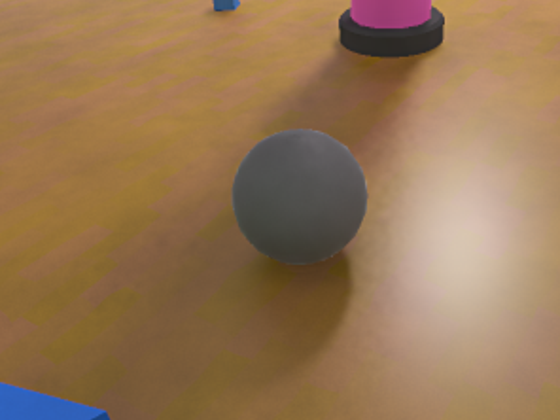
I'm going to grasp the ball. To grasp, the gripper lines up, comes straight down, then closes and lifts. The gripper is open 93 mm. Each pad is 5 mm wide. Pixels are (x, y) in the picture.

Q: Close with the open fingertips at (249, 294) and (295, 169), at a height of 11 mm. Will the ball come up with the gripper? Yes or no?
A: Yes
